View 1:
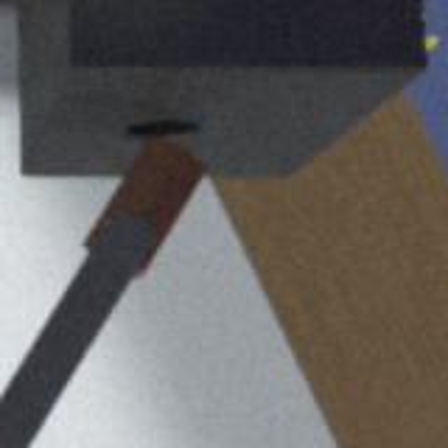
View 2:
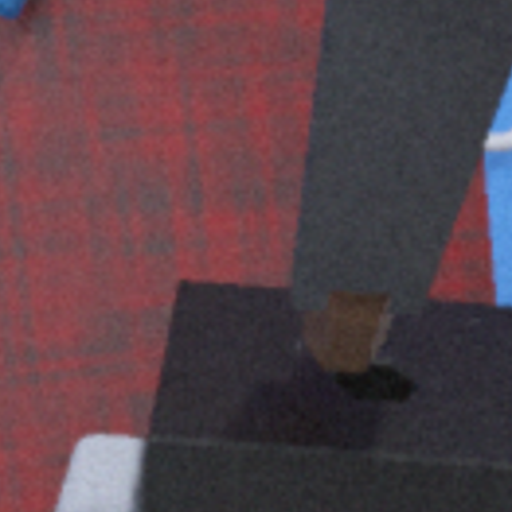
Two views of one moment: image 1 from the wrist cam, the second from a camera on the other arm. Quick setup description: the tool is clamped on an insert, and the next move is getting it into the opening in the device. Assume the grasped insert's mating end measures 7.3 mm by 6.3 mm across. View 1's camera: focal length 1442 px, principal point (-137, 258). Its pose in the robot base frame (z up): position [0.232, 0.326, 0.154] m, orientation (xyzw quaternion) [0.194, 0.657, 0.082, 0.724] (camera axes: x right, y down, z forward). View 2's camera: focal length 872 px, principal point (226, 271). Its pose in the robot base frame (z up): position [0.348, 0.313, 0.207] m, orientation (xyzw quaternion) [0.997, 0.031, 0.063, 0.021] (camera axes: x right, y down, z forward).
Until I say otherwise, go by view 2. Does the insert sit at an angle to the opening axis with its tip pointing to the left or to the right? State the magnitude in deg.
left, 3 degrees

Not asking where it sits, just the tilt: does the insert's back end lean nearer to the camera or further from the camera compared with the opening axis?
nearer
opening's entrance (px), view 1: (163, 131)
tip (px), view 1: (175, 156)
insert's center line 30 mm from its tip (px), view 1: (12, 423)
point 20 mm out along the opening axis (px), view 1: (170, 335)
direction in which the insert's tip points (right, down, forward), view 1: [0.53, -0.83, 0.18]
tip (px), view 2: (342, 341)
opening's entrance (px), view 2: (374, 378)
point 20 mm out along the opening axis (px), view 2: (409, 168)
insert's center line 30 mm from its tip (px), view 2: (400, 103)
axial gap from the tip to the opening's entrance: 3.3 mm
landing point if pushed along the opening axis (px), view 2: (337, 373)
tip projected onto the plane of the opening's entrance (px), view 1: (174, 122)

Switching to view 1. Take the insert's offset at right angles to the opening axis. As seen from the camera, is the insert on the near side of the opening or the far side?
near
